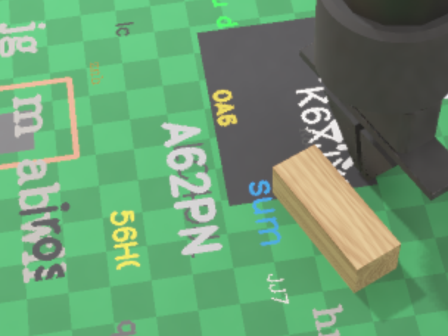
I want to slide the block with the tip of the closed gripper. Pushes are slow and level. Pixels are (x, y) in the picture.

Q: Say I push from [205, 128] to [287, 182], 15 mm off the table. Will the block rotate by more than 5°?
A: No

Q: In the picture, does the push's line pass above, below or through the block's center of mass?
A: Through it

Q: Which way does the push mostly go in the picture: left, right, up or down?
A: right
